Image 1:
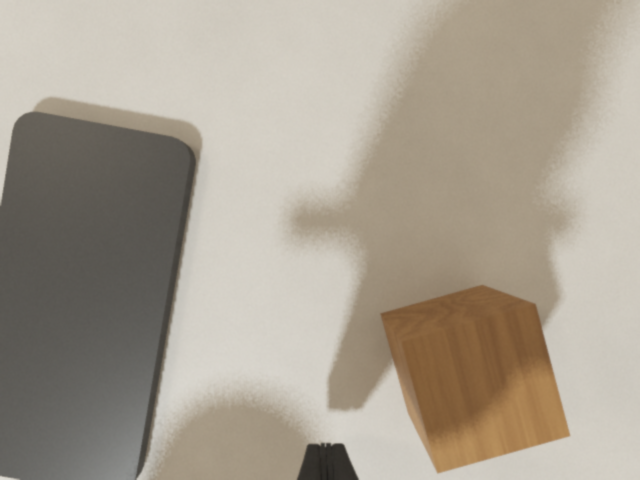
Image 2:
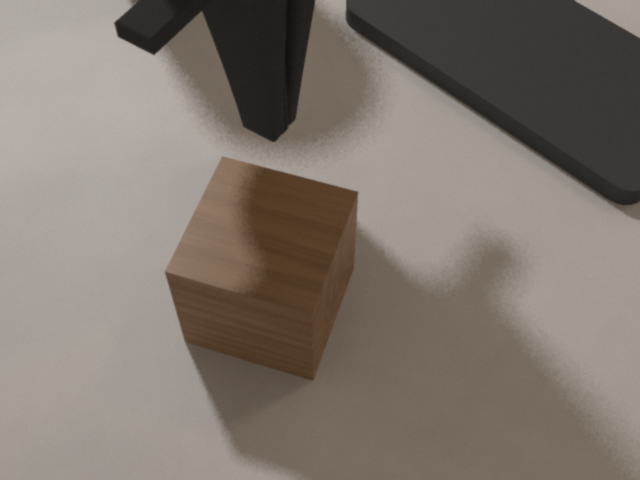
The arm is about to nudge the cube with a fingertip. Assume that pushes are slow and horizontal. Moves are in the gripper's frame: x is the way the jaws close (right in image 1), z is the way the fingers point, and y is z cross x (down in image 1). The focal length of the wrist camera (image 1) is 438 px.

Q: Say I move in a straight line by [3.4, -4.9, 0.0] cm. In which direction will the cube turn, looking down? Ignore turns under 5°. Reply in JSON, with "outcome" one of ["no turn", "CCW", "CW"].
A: {"outcome": "CW"}
